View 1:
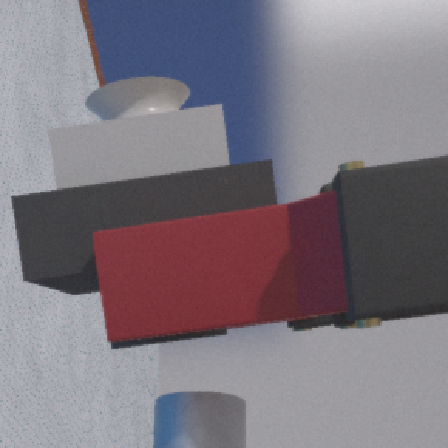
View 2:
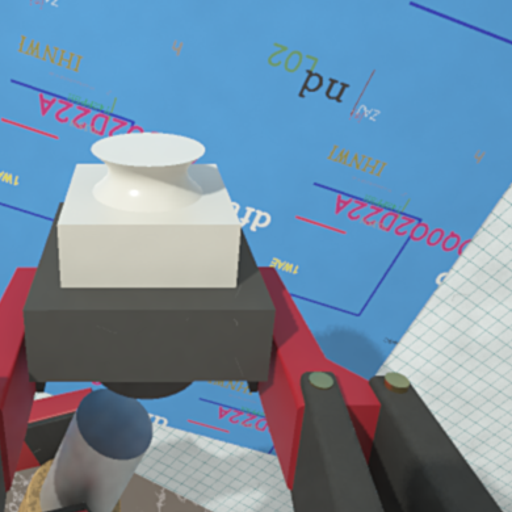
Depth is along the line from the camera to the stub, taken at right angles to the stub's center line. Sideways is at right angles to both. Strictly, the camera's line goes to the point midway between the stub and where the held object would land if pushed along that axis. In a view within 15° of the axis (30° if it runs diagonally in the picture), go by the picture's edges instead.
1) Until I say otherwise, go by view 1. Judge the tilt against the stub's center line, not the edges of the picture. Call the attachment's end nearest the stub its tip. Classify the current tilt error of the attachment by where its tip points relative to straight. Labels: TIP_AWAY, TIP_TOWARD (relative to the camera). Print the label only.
TIP_AWAY
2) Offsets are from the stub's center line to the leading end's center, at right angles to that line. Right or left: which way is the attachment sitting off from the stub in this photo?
left
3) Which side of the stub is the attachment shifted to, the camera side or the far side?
The far side, 3.5 mm.
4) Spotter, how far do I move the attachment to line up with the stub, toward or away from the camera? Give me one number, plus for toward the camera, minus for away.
+3.5 mm
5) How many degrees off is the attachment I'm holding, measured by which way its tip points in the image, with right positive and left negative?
9°
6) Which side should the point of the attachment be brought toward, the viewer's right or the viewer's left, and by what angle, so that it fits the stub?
The viewer's left, 9°
